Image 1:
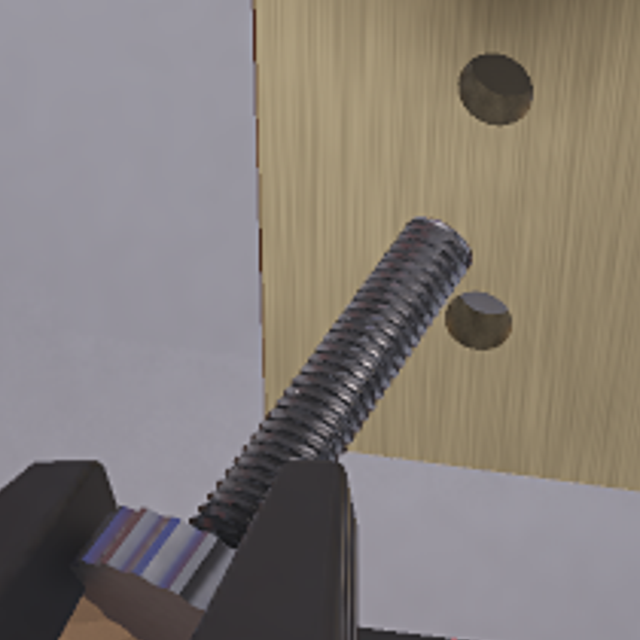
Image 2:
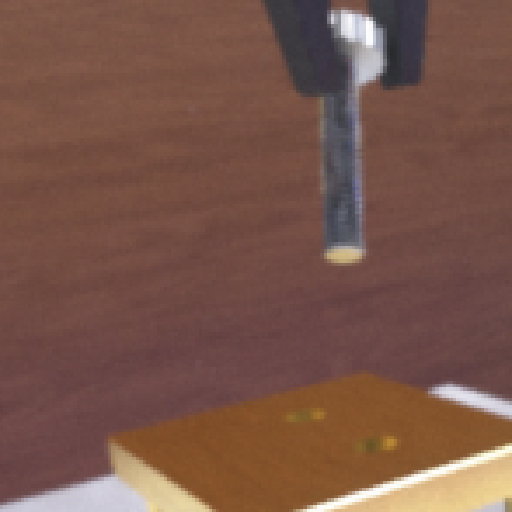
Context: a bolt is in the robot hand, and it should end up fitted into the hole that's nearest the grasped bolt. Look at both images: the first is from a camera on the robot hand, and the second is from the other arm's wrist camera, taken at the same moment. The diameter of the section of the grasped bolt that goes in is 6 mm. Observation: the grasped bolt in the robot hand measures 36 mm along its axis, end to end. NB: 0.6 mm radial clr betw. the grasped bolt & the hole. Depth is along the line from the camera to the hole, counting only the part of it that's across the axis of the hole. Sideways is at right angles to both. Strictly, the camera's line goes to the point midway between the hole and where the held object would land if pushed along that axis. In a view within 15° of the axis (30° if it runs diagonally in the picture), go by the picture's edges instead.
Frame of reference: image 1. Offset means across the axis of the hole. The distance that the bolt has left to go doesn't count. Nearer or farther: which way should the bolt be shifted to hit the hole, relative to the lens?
Nearer
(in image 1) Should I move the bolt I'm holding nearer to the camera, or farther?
I should move it nearer.
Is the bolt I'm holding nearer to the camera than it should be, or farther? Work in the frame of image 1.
It's farther than it should be.
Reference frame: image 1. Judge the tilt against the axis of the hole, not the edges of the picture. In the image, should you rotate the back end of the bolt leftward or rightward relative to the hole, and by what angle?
Rightward, 11°
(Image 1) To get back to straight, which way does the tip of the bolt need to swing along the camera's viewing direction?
Away from the camera
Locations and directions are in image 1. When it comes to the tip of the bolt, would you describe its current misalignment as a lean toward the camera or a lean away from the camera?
Toward
